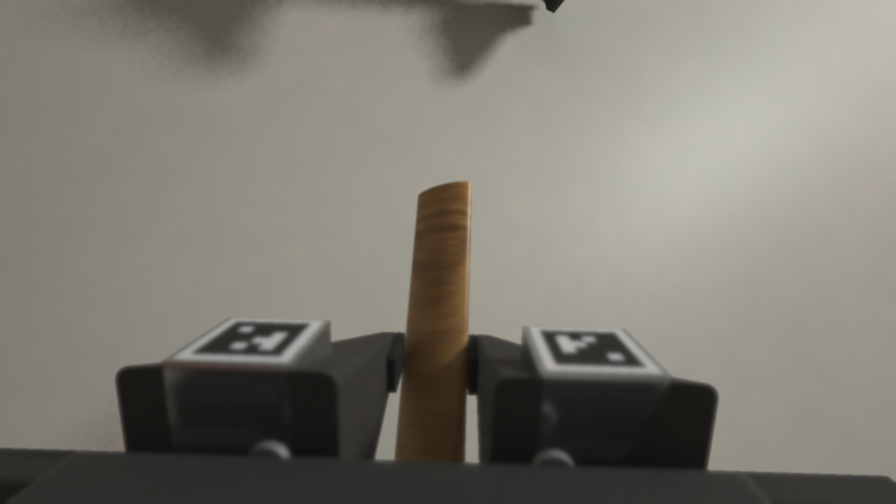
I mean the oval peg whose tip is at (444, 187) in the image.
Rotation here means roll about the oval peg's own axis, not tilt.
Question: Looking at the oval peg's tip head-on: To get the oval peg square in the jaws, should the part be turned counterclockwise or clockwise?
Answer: counterclockwise
